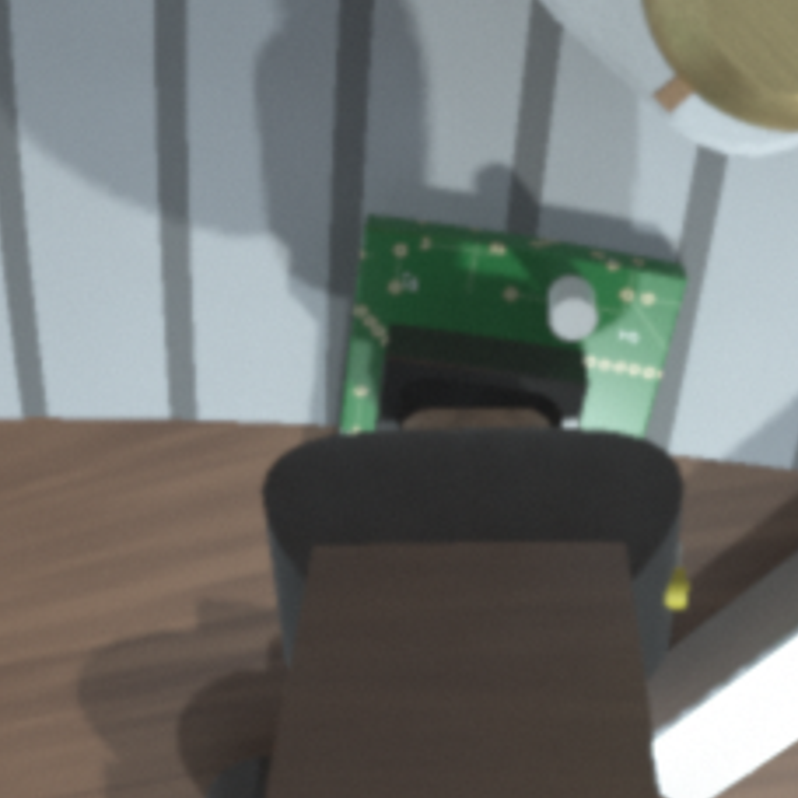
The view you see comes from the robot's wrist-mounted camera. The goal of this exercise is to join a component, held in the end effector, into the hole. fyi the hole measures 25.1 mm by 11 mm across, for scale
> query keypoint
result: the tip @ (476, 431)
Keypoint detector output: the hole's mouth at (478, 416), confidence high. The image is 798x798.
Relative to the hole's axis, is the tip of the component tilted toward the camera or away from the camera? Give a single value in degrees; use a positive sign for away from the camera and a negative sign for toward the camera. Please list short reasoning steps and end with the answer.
If it were straight, the component would be seen about 30° from end-on
It's seen about 28° from end-on
Its rear end leans 30 - 28 = 2° toward the camera, so its tip points away from the camera
So: 2

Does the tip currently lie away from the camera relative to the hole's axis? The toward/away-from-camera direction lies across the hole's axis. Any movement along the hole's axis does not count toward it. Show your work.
Tip at (476, 431), hole at (478, 416)
Gap along the axis ≈ 0.4 mm
Pushed straight in, it lands at (476, 430)
Its miss has a component of 14.0 px away from the camera
Scale that way ≈ 5.86 px/mm
Offset = 14.0 / 5.86 = 2.4 mm
So: Yes

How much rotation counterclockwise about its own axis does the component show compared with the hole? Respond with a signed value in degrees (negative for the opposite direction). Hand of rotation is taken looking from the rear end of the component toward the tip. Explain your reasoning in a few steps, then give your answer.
Across its tip, its midline runs from (405, 433) to (547, 431)
Matched to the hole, that would run from (406, 422) to (545, 442)
So it's rolled about 10° counterclockwise
So: 10

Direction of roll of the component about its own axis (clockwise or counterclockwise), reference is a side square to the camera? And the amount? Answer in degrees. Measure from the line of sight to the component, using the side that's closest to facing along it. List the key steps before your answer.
Across its tip, its midline runs from (405, 433) to (547, 431)
Square to the camera, that would run from (405, 431) to (547, 433)
So it's rolled about 2° counterclockwise
So: Counterclockwise, 2°

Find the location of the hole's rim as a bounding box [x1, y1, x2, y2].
[393, 377, 564, 454]

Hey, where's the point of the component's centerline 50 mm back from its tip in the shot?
(472, 634)

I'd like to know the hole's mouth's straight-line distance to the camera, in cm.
18.6 cm
